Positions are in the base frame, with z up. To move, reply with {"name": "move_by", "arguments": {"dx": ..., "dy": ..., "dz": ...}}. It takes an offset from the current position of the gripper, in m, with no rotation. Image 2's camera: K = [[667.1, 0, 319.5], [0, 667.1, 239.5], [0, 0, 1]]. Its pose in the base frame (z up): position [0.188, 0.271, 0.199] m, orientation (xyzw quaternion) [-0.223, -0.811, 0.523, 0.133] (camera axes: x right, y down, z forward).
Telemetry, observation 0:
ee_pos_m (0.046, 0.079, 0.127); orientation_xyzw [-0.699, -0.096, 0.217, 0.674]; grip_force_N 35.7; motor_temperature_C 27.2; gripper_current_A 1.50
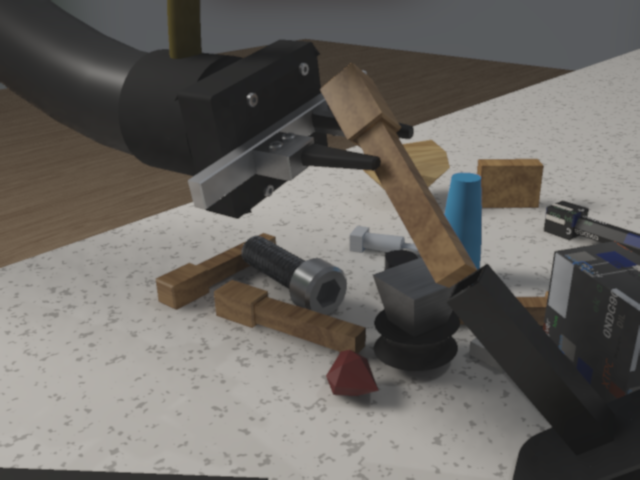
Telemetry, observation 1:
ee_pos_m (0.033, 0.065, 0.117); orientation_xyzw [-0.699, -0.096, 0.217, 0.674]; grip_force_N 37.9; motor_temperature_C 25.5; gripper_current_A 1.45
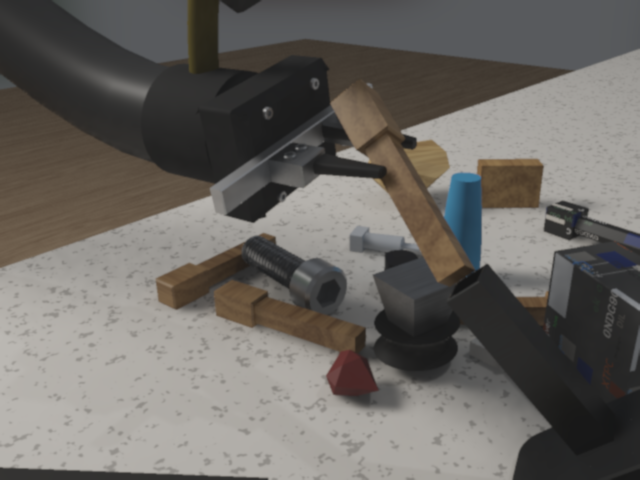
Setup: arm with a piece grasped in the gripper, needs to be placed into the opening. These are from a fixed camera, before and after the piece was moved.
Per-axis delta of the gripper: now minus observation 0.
(-0.013, -0.014, -0.010)
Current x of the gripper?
0.033 m
